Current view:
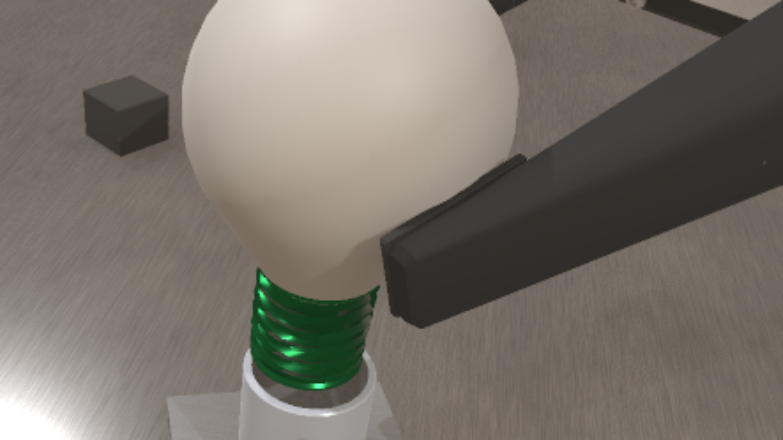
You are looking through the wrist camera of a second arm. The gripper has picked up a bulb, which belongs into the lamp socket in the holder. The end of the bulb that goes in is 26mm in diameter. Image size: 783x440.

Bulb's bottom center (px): (305, 353)
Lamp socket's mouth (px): (309, 367)
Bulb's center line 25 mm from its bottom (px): (319, 264)
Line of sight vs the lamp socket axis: 48 degrees
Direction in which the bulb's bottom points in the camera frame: [-0.05, 0.77, 0.64]
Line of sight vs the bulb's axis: 48 degrees
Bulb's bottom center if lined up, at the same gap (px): (311, 354)
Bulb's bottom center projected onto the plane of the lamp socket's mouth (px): (303, 366)
